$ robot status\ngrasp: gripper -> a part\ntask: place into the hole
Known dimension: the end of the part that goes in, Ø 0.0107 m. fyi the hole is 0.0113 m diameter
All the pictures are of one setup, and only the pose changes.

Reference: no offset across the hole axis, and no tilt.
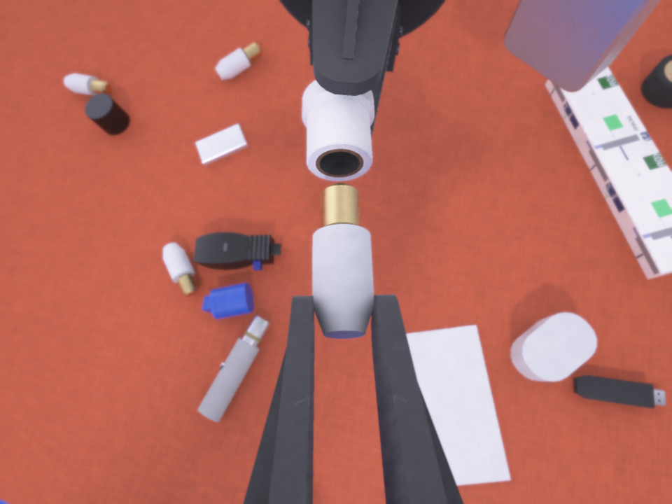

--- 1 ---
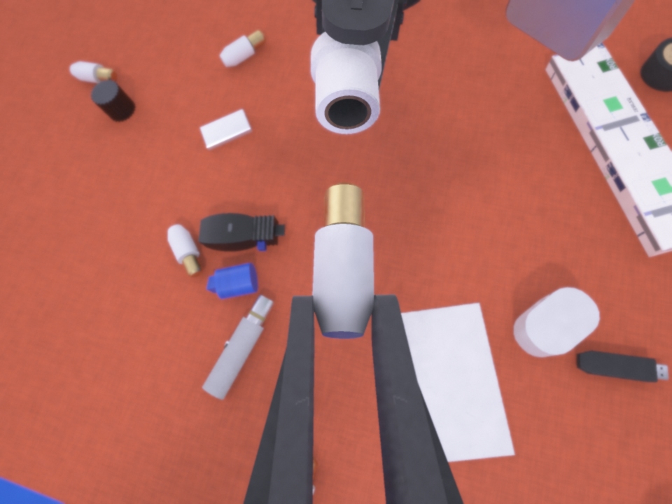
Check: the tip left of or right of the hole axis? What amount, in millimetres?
2 mm left

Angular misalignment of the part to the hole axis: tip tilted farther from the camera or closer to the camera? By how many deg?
2° closer

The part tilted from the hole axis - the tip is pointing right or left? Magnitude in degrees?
2° right
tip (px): (344, 189)

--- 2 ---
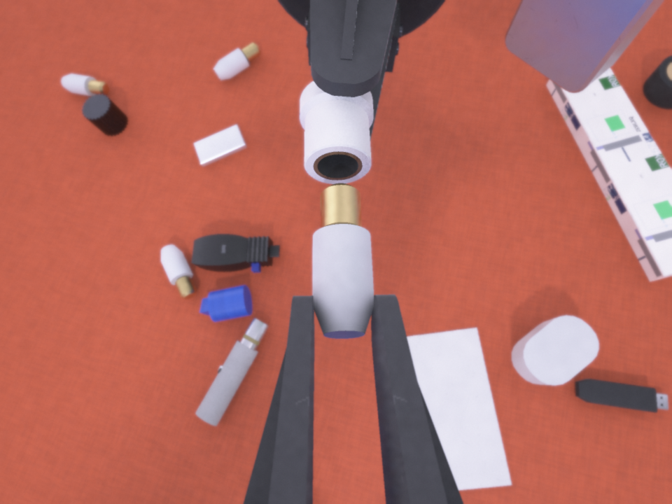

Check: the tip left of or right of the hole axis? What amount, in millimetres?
0 mm

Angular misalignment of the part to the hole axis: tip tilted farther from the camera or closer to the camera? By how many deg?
0°

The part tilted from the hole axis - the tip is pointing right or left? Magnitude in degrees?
0°
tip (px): (340, 190)

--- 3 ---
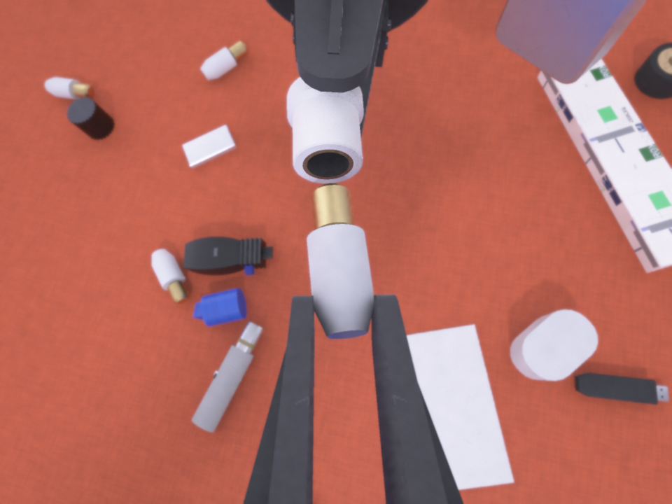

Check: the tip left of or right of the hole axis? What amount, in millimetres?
0 mm

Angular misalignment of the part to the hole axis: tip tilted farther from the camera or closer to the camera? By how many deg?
0°

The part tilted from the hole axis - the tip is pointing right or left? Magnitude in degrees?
3° left
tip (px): (330, 190)
